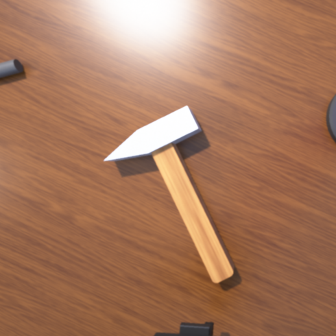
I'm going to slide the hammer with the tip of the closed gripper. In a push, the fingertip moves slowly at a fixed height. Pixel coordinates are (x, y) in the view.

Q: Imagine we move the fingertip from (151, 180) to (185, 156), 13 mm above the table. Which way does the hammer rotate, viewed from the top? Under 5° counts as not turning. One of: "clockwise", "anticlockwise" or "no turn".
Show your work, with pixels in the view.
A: In the view, it goes mostly right.
The center of mass is at (163, 142).
The push's line passes below the center of mass.
Pushing right, below the center of mass, turns it counterclockwise.
Answer: anticlockwise
